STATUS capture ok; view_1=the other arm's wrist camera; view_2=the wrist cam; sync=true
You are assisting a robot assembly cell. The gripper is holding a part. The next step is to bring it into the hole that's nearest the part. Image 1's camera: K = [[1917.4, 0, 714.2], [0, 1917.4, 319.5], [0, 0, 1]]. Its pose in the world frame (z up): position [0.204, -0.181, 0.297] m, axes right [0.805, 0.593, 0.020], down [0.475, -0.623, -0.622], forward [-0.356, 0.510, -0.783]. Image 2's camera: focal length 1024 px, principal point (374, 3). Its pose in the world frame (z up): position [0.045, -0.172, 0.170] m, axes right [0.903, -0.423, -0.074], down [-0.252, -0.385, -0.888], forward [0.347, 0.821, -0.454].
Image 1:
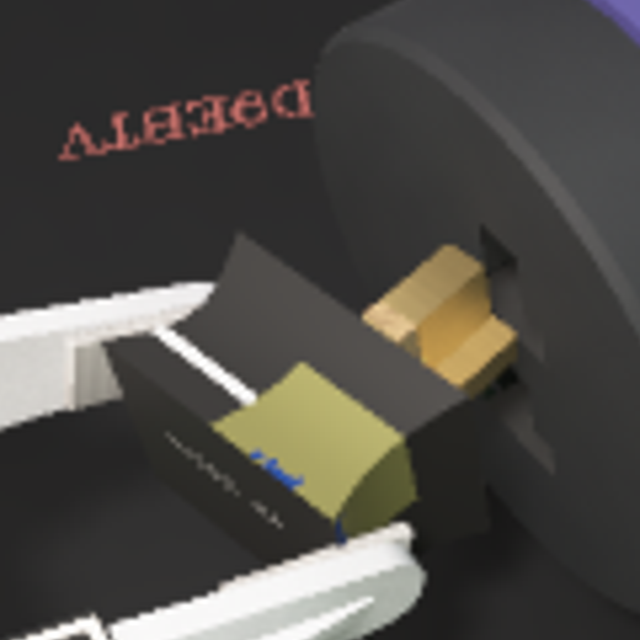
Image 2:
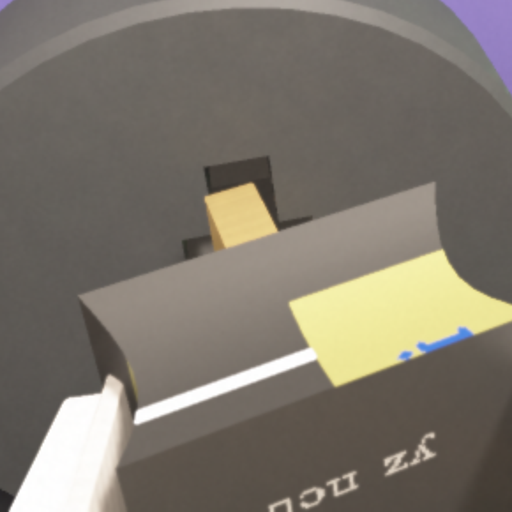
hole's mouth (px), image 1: (502, 284)
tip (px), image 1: (473, 290)
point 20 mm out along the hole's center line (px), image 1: (391, 351)
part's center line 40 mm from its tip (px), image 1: (275, 463)
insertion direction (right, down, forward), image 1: [0.77, -0.49, 0.41]
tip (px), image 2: (235, 234)
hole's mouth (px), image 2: (245, 215)
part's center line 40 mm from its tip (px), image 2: (329, 444)
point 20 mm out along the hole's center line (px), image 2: (258, 307)
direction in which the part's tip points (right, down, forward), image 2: [-0.38, -0.41, 0.83]
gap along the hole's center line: 4.1 mm
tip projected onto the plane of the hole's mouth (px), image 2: (233, 217)
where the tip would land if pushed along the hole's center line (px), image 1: (495, 277)
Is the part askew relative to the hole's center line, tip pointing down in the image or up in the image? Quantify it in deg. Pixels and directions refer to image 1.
up, 9°
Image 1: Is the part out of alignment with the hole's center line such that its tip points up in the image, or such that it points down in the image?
up
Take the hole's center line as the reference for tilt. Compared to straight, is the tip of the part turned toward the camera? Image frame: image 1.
No
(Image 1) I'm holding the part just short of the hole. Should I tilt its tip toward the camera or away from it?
Toward the camera.
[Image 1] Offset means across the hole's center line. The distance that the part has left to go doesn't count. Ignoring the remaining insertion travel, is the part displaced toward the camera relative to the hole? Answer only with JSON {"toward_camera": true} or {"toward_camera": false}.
{"toward_camera": false}
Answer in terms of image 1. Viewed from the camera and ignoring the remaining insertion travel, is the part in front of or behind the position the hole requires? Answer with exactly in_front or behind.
behind
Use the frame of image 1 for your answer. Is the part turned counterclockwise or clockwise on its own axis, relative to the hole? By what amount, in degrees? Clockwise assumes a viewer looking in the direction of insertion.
0°
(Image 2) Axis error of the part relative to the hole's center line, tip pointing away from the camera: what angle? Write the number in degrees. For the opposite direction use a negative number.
-1
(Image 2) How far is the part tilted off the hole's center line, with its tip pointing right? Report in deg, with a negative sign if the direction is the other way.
-11
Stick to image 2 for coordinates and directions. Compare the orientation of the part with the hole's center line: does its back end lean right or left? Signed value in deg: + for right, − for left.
11
